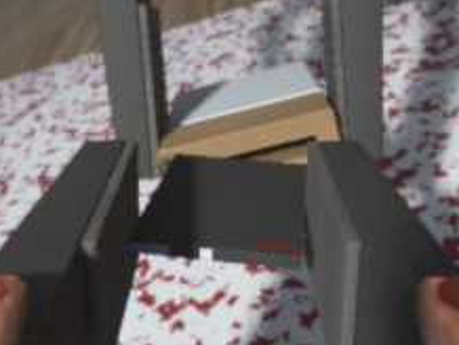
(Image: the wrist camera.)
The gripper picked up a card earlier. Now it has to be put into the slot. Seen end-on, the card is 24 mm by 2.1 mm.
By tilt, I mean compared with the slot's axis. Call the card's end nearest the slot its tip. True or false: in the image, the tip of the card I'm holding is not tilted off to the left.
True

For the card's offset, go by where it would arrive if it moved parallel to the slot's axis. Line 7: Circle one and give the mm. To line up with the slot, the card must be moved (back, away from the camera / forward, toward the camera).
Back, away from the camera, 1 mm

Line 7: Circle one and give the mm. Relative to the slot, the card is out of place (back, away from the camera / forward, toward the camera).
Forward, toward the camera, 1 mm

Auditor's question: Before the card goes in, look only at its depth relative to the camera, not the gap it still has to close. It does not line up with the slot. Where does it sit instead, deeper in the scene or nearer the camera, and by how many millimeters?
Nearer the camera, 1 mm

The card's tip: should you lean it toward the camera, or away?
away

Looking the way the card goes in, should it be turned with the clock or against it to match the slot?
Against it

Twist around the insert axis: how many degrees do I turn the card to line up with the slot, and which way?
17°, counterclockwise

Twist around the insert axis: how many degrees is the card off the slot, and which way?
17°, clockwise

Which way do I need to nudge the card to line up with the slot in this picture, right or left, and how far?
Right, 2 mm

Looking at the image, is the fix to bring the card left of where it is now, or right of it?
The fix is to bring it right.

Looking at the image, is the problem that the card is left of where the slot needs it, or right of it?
It's left of it.
